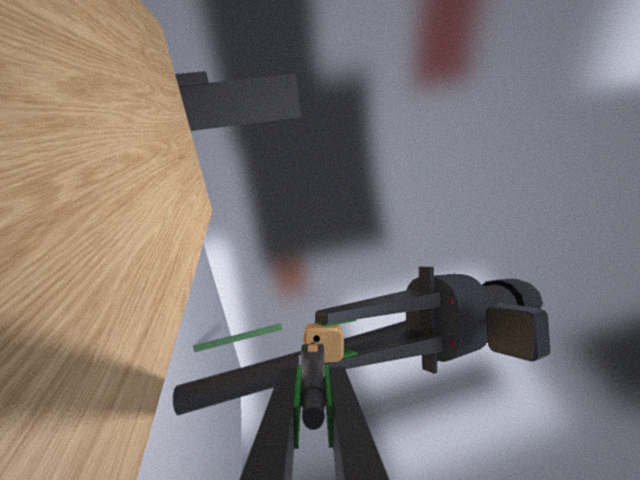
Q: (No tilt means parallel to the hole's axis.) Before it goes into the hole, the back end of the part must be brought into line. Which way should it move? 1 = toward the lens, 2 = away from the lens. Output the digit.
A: 2
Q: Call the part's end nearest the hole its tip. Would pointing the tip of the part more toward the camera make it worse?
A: No
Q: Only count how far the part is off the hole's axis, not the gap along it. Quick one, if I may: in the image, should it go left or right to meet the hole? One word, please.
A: right
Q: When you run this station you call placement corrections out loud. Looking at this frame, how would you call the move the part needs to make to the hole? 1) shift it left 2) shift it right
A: 2
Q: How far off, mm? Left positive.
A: 2 mm
